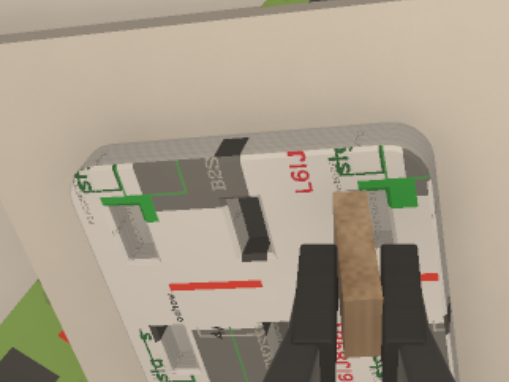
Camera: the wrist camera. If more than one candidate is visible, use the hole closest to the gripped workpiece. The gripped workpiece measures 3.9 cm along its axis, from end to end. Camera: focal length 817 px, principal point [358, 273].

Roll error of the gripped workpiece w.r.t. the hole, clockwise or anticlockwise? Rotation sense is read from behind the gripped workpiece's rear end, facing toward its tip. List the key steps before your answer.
Across its tip, its midline runs from [333, 220] to [366, 219]
Matched to the hole, that would run from [333, 222] to [366, 216]
So it's rolled about 9° clockwise
Final answer: clockwise

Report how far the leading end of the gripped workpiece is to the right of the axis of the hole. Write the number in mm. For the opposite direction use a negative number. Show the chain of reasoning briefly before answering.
Tip at [349, 219], hole at [372, 222]
Gap along the axis ≈ 8.1 mm
Pushed straight in, it lands at [354, 202]
Its miss has a component of 22.4 px to the left
Scale that way ≈ 3.86 px/mm
Offset = 22.4 / 3.86 = 5.8 mm
Final answer: -5.8

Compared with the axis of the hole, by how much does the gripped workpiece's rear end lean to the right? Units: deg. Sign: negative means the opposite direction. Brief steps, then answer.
Tip at [349, 219]
30 mm back along its center line: [359, 301]
If it were straight, that would be at [329, 294]
The difference has a component of 30.6 px to the right
At about 4.52 px/mm, that's 30.6 / 4.52 = 6.8 mm
Its rear end leans asin(6.8 / 30) = 13° that way, so its tip points to the left
Final answer: 13

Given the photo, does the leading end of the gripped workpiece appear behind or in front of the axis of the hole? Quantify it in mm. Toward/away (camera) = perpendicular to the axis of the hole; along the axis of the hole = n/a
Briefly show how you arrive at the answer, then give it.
Tip at [349, 219], hole at [372, 222]
Gap along the axis ≈ 8.1 mm
Pushed straight in, it lands at [354, 202]
Its miss has a component of 14.9 px toward the viewer
Scale that way ≈ 3.21 px/mm
Offset = 14.9 / 3.21 = 4.6 mm
Final answer: 4.6 mm in front
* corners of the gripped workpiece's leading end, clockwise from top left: [332, 192], [366, 190], [366, 245], [333, 247]
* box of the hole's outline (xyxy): [350, 191, 394, 251]
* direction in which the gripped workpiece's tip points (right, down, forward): [-0.08, -0.65, 0.75]
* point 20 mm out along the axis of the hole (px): [362, 268]
